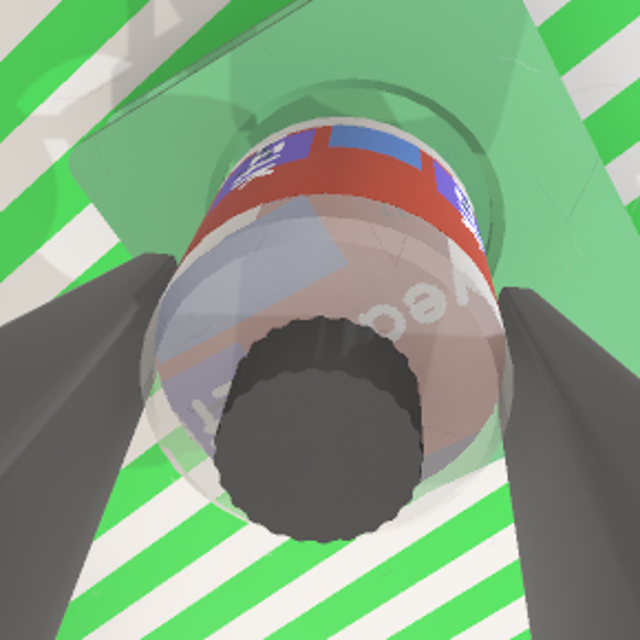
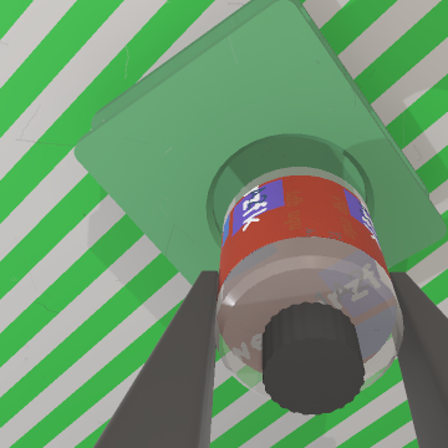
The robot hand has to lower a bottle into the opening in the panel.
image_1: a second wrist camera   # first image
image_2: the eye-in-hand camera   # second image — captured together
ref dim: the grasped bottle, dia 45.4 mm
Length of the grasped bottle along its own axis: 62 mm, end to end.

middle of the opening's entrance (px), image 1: (354, 229)
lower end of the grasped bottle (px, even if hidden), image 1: (344, 245)
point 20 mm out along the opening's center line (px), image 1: (350, 273)
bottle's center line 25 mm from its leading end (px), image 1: (336, 310)
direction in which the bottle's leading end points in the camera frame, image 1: [0.01, -0.42, 0.91]
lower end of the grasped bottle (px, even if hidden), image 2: (296, 229)
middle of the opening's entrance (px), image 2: (290, 210)
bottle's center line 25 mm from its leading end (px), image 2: (302, 278)
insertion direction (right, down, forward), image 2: [0.01, -0.42, 0.91]
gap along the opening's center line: 1.03 cm
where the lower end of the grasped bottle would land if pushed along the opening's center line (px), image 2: (294, 213)
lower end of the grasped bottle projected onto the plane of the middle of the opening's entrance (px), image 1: (346, 224)

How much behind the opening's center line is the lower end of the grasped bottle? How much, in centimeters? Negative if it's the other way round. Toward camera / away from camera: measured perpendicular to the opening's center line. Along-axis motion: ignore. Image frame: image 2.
0.10

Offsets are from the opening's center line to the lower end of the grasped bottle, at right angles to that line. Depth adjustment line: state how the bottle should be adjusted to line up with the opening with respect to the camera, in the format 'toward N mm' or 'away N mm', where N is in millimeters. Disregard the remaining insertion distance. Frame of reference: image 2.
toward 1.0 mm

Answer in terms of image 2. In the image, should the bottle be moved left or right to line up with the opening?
Left

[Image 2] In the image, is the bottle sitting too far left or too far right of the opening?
Right

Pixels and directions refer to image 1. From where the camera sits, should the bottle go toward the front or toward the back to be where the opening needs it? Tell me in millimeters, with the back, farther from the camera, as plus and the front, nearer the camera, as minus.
+0.8 mm

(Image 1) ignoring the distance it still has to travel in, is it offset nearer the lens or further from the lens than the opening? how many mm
nearer the lens, 0.8 mm

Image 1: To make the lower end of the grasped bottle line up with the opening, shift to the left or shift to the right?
right

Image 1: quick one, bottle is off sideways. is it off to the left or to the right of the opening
to the left
